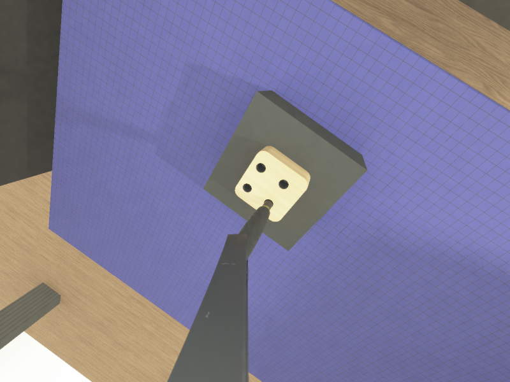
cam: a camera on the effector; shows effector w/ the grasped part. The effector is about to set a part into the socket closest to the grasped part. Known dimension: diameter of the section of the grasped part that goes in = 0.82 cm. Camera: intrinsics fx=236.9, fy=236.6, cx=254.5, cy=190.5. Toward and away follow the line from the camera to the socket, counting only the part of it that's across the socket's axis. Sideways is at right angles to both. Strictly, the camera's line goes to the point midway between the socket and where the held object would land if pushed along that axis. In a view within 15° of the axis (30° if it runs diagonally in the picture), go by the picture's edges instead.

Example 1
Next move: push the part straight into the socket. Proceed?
Yes. It's lined up and straight, so push it straight in.
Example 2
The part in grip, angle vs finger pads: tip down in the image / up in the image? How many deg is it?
0°
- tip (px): [268, 204]
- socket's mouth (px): [268, 203]
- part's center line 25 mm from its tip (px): [260, 216]
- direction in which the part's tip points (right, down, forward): [0.31, -0.38, 0.87]
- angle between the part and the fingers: 17°
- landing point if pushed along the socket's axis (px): [268, 203]
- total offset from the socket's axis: 0.2 mm
